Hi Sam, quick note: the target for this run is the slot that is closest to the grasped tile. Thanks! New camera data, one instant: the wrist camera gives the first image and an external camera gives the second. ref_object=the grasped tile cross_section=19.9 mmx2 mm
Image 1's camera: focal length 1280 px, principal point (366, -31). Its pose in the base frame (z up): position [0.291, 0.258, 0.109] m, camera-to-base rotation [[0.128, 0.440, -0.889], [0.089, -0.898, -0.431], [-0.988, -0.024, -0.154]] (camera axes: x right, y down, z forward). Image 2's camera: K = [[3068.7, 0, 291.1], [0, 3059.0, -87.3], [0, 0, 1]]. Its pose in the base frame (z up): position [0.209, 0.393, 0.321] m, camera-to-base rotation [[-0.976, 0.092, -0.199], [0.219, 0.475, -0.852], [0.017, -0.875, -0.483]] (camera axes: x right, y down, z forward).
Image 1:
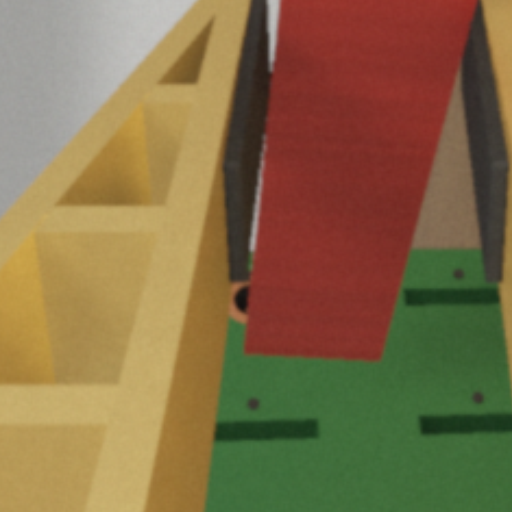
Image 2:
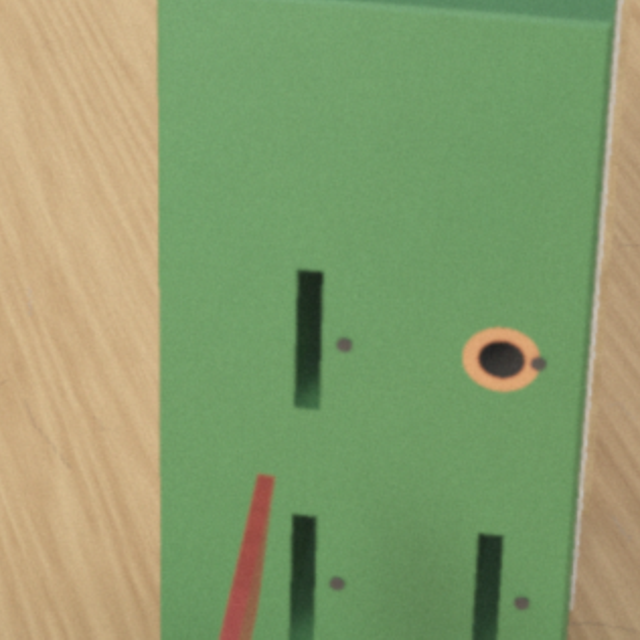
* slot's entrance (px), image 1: (254, 430)
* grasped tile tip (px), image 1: (312, 352)
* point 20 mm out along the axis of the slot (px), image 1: (262, 374)
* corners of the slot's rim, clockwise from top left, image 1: (188, 422), (318, 418), (319, 438), (188, 442)
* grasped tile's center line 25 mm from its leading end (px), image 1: (328, 262)
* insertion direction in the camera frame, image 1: [-0.13, 0.69, 0.72]
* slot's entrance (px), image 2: (308, 340)
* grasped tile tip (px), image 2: (258, 541)
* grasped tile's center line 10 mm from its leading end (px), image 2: (244, 598)
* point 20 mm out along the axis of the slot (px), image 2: (285, 442)
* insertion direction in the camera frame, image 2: [0.14, -0.48, 0.87]
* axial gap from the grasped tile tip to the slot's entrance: 30.2 mm
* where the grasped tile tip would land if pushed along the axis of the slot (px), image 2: (293, 381)
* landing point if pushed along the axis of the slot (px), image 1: (294, 439)
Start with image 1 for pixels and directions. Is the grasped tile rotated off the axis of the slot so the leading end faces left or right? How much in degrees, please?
1° right
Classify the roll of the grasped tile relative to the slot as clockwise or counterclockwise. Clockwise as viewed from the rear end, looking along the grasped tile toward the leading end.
clockwise
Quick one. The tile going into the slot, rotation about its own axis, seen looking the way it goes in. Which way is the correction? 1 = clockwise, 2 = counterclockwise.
2
